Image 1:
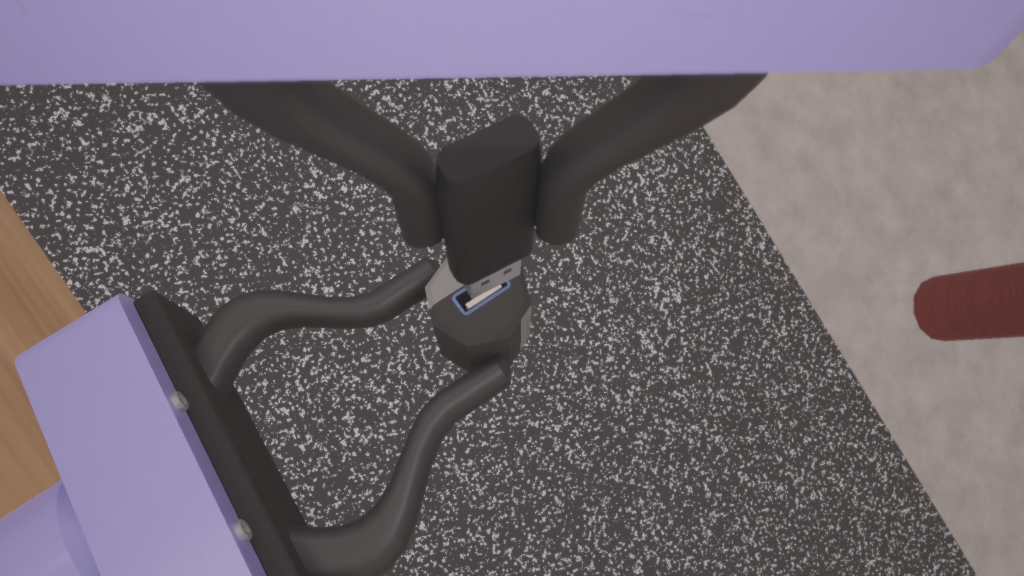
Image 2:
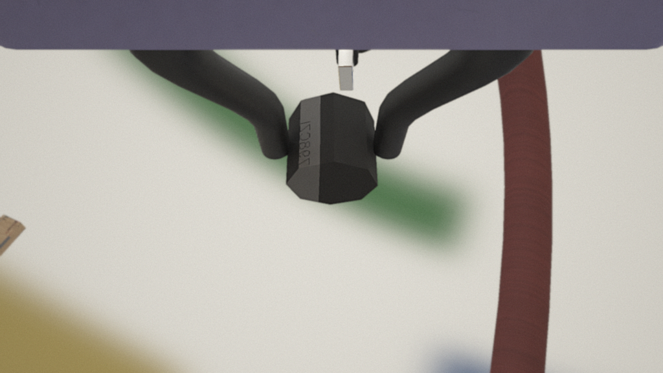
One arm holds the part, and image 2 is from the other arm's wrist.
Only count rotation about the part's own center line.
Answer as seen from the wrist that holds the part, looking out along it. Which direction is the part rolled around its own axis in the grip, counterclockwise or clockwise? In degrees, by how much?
counterclockwise, 28°
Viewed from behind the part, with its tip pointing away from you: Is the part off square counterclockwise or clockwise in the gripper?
counterclockwise
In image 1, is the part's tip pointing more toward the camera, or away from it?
away
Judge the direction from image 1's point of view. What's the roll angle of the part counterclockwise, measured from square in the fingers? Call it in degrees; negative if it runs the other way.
+28
